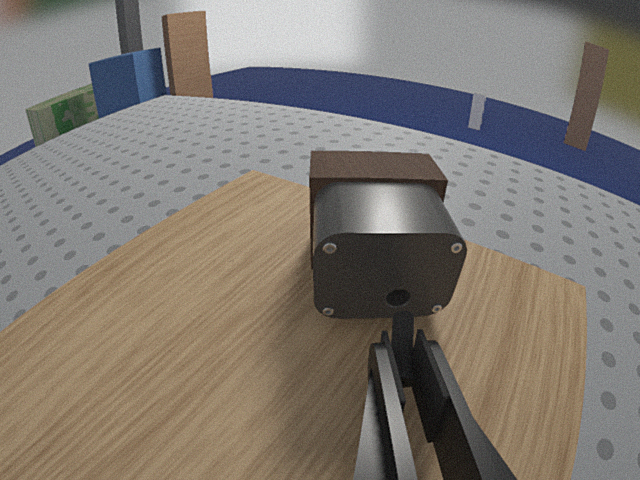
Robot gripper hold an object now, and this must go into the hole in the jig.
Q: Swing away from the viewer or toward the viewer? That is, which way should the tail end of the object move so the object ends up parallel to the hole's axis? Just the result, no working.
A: toward
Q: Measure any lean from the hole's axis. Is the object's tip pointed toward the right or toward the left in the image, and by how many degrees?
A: Toward the right, 12.9°
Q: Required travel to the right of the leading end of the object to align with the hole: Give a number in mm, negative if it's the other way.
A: -0.4
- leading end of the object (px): (403, 316)
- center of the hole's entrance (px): (398, 298)
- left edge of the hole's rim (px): (386, 301)
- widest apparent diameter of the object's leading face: 21 px
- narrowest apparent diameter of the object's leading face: 11 px
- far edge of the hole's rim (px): (400, 306)
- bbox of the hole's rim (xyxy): [386, 290, 410, 307]
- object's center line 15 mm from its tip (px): (401, 354)
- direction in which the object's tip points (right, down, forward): [0.18, -0.72, 0.67]
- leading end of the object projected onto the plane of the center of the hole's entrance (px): (398, 296)
